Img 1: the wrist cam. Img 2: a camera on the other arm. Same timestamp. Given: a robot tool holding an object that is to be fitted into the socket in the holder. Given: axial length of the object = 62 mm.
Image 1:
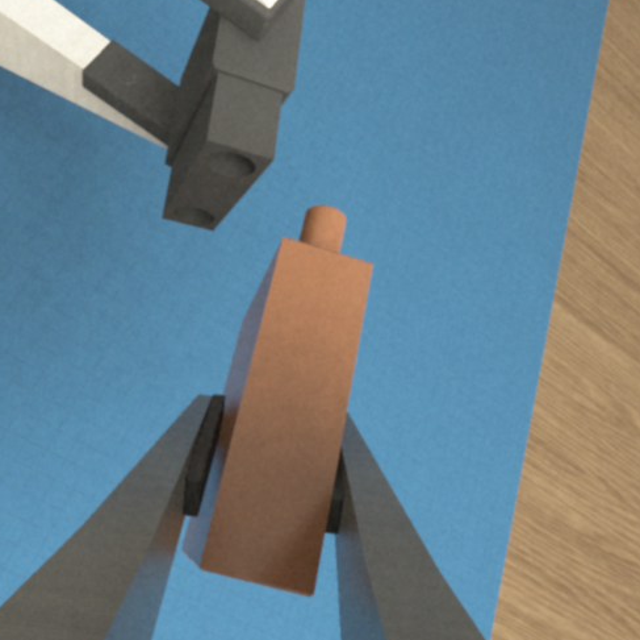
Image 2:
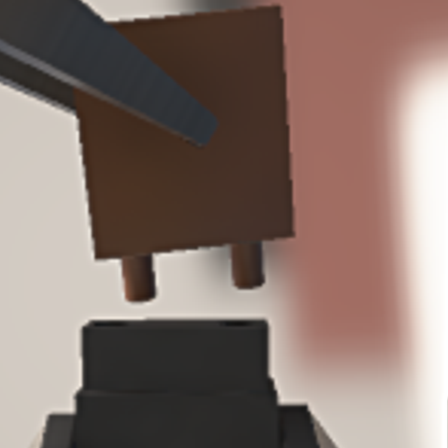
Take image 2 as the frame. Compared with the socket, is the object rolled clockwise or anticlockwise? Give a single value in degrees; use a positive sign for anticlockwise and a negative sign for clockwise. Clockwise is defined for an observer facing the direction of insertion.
11

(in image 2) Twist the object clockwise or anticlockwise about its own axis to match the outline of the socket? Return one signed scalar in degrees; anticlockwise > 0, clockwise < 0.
-11

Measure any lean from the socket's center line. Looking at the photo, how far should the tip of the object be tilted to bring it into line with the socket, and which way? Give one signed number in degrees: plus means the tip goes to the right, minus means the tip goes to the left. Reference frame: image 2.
-4°

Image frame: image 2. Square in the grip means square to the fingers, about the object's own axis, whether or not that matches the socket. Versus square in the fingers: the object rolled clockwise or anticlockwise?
clockwise

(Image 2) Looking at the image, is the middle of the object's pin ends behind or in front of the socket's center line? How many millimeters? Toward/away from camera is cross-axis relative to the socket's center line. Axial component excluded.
behind, 22.4 mm

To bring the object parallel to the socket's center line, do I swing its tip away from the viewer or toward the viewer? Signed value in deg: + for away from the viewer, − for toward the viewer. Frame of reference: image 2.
-8

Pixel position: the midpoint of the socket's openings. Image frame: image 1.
(210, 193)

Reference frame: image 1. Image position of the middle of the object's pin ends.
(309, 243)

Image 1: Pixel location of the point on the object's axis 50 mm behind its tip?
(250, 495)

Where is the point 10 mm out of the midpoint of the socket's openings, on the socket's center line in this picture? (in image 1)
(202, 241)

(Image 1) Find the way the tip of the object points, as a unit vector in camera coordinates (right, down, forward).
[0.22, -0.89, 0.40]

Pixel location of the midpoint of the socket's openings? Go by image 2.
(175, 323)

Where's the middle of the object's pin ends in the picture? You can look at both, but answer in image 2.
(195, 292)

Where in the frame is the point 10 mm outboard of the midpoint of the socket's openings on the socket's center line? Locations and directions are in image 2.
(174, 275)

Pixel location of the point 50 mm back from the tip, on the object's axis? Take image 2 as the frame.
(175, 76)

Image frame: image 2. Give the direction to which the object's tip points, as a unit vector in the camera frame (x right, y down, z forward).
[0.11, 0.97, 0.23]

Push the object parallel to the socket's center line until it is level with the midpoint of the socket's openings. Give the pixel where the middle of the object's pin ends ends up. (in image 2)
(195, 308)

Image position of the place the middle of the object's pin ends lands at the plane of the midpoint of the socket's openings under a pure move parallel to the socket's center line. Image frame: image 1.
(310, 226)

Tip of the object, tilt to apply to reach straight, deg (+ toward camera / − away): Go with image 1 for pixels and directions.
6°

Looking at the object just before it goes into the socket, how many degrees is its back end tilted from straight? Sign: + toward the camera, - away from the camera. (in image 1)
+6°
